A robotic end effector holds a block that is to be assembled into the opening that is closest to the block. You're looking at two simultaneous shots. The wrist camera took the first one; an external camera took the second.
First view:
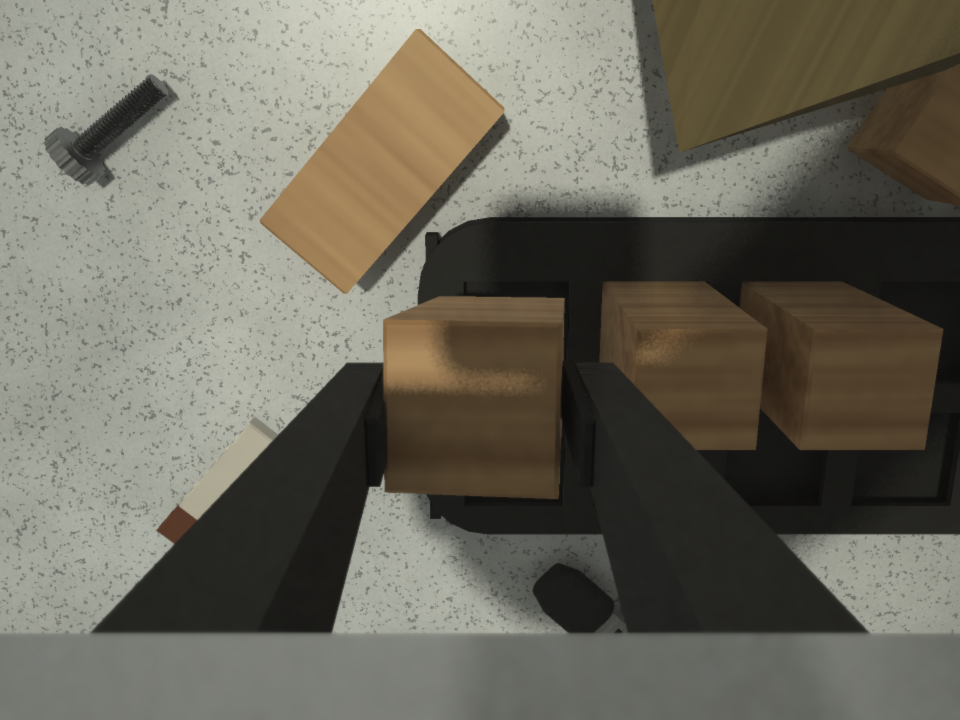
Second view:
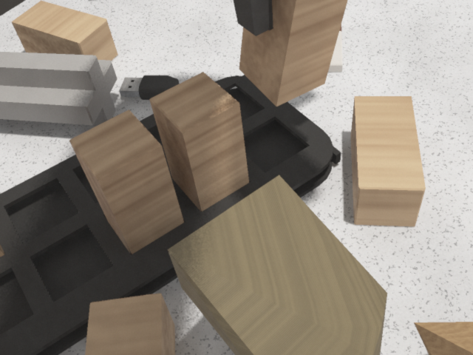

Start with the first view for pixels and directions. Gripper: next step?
Swing the block's back end 6° right and 8° down in the image, pivoting on its tip. Move the block 4.8 mm right and 4.7 mm down in the image. Then slide it straight in.
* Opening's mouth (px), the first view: (516, 333)
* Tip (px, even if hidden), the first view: (501, 358)
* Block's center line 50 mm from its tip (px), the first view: (475, 402)
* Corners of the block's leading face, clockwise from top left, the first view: (443, 299), (561, 300), (558, 417), (443, 414)
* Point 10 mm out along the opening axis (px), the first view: (517, 343)
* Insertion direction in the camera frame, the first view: [0.00, -0.28, 0.96]
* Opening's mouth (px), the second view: (270, 143)
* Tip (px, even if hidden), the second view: (281, 77)
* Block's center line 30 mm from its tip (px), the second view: (292, 16)
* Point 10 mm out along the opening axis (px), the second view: (269, 128)
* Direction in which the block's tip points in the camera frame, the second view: [-0.07, 0.61, 0.79]
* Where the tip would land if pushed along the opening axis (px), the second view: (284, 144)
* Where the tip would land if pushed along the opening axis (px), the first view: (497, 315)
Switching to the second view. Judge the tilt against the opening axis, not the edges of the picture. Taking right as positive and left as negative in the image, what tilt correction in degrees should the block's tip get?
10°
